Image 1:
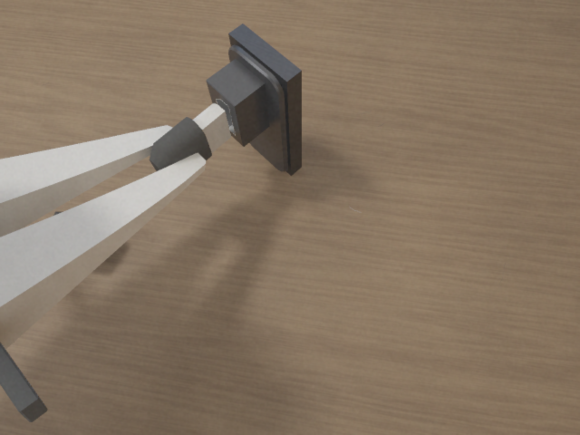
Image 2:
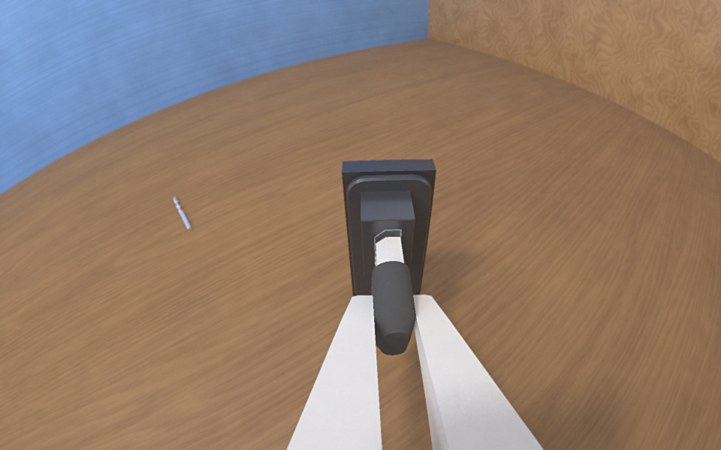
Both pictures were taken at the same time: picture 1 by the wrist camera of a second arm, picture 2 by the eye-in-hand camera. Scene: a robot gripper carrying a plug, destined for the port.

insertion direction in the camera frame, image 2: [0.00, -0.67, 0.74]
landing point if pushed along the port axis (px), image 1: [225, 116]
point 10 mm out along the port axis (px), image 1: [209, 127]
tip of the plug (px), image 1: [222, 118]
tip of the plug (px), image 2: [386, 256]

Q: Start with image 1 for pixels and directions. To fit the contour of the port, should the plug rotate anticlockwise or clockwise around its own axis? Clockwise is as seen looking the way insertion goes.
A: anticlockwise

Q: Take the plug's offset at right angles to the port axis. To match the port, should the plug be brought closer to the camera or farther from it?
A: Closer

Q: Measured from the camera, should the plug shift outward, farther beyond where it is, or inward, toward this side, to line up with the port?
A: Inward
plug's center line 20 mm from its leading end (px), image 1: [191, 144]

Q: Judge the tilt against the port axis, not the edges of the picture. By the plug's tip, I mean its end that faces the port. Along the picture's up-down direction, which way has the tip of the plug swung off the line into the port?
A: Upward
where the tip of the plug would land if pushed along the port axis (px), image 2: [386, 252]
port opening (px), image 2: [387, 251]
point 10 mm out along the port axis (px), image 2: [388, 269]
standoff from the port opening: 2 mm
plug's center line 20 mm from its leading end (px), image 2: [390, 296]
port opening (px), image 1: [225, 115]
